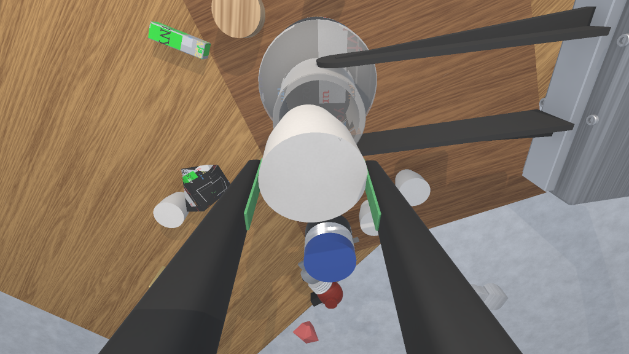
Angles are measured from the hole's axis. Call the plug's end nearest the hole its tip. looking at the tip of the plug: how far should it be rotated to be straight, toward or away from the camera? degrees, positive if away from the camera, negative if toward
+4°

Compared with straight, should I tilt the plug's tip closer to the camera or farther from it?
Farther from the camera.

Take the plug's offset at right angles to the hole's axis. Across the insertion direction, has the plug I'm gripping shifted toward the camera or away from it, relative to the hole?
It has shifted away from the camera.

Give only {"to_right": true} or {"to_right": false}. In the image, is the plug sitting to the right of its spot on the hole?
{"to_right": false}

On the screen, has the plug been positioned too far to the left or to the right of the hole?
It has been positioned too far to the left.

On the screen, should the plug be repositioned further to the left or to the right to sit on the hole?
It should be repositioned further to the right.

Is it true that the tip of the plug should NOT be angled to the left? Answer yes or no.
yes

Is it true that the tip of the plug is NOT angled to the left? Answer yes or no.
no

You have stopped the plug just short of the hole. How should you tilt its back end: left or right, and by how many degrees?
Left, 4°
